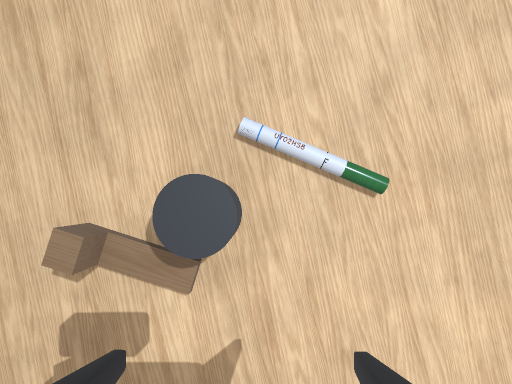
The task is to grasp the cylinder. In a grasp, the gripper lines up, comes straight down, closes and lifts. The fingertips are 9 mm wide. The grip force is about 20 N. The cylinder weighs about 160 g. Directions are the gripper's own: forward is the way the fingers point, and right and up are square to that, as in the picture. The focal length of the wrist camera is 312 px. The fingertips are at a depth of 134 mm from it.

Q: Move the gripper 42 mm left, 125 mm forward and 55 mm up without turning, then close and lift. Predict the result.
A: It's held firmly, and lifts cleanly.

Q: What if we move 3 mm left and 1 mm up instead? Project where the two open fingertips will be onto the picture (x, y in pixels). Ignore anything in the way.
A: (118, 355) and (346, 357)

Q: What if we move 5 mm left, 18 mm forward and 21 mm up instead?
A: (131, 296) and (331, 297)

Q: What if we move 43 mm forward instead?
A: (158, 320) and (331, 321)

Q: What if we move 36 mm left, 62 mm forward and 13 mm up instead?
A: (112, 288) and (267, 289)

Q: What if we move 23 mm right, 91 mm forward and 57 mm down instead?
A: (211, 374) and (348, 375)

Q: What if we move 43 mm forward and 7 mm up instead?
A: (158, 308) and (331, 309)

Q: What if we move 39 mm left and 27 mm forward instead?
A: (74, 331) and (261, 332)
